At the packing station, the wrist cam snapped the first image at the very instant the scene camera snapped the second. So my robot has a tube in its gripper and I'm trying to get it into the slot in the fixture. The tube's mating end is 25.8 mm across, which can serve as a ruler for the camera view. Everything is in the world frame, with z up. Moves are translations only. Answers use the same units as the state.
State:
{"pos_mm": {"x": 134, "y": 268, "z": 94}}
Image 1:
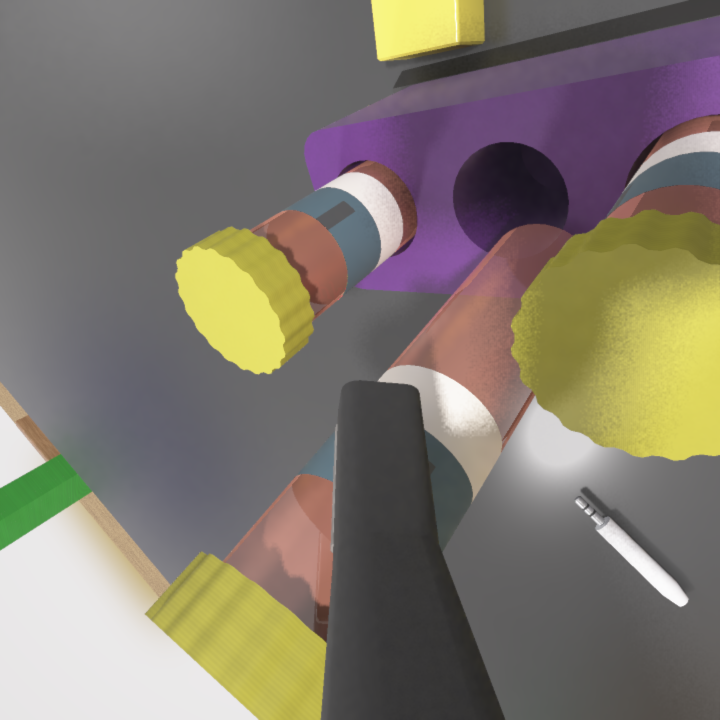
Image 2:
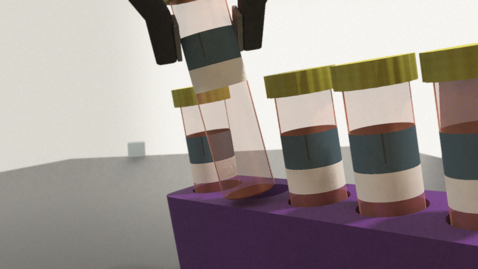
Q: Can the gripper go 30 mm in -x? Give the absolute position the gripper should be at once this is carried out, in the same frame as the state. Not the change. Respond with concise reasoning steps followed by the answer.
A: Now at {"x": 134, "y": 268, "z": 94}
Move by {"x": -30, "y": 0, "z": 0}
x: 134 - 30 = 104
y: 268 + 0 = 268
z: 94 + 0 = 94
Final answer: {"x": 104, "y": 268, "z": 94}
